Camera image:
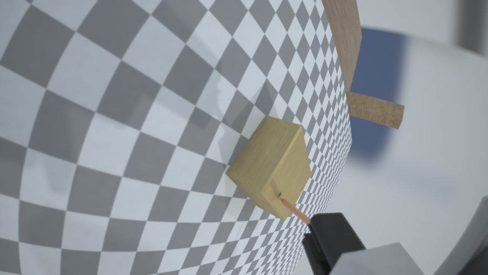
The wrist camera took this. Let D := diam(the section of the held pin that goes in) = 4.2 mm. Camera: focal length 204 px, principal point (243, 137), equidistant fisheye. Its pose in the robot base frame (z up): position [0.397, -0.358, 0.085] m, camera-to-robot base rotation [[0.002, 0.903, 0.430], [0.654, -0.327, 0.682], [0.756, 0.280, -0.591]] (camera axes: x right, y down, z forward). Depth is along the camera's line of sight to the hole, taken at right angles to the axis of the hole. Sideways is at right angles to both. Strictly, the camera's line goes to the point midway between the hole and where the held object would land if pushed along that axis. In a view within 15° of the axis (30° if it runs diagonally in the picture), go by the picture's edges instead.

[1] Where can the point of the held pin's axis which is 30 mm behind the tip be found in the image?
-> (304, 218)
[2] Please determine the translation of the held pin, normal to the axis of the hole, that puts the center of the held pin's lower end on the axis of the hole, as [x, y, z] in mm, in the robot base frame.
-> [-2.8, 0.4, 0.0]
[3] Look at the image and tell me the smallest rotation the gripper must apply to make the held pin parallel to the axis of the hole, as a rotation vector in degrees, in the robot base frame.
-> [-27, 14, 0]
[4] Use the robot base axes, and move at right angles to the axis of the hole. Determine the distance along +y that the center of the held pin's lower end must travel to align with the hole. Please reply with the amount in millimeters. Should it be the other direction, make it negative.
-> 0
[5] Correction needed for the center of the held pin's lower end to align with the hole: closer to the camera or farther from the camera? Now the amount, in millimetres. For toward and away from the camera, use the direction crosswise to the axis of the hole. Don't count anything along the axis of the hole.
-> closer, 2 mm
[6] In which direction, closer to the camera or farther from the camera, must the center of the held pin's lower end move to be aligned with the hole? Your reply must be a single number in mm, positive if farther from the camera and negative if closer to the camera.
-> -2
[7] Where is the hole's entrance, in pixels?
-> (280, 195)
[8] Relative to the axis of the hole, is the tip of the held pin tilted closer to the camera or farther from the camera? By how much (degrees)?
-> farther, 29°
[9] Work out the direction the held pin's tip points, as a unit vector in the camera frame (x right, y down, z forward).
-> [-0.36, -0.18, 0.92]
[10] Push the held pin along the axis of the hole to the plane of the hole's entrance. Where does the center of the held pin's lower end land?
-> (279, 198)
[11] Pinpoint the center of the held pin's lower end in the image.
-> (280, 198)
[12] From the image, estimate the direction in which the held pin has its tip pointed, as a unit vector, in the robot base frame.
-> [0.23, 0.45, -0.86]
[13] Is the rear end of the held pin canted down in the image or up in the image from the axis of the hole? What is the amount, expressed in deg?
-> down, 9°
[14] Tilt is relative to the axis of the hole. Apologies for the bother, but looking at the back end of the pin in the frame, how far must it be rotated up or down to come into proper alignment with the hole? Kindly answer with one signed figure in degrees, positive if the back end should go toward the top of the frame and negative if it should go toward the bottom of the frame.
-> +9°
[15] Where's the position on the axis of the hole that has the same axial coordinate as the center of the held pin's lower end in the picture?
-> (280, 195)
